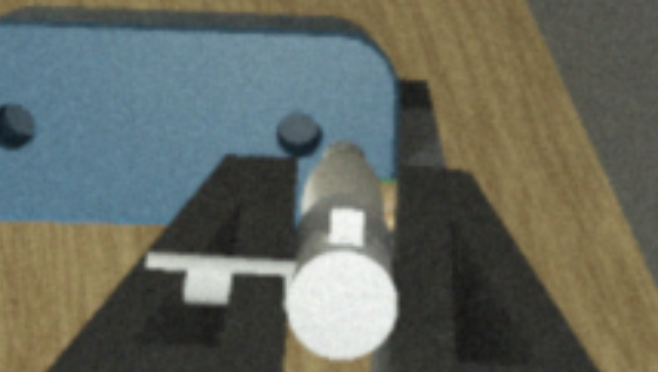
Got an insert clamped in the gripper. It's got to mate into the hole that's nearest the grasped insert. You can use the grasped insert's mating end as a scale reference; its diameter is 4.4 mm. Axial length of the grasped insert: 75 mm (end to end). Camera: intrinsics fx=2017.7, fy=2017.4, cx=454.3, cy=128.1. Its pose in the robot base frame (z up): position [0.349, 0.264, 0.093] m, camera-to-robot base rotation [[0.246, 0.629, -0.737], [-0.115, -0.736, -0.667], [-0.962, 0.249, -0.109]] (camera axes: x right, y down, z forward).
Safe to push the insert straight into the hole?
Not yet. Tilt the insert's tail end 2° to the right, pivoting on its leading end. Shift the insert 4 mm to the left. Then slide it straight in.

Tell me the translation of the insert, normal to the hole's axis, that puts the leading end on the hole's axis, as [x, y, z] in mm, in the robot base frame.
[-0.9, 1.0, 3.7]

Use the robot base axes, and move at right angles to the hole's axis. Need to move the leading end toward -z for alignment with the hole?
no

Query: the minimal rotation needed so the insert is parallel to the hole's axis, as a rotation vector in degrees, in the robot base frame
[-1, 2, -1]
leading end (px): (344, 162)
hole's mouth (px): (299, 135)
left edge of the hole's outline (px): (277, 135)
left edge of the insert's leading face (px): (321, 162)
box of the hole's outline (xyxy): [277, 112, 322, 157]
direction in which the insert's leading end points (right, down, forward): [-0.05, -0.10, 0.99]
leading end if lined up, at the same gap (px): (303, 158)
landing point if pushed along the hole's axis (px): (337, 139)
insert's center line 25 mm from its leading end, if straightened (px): (355, 198)
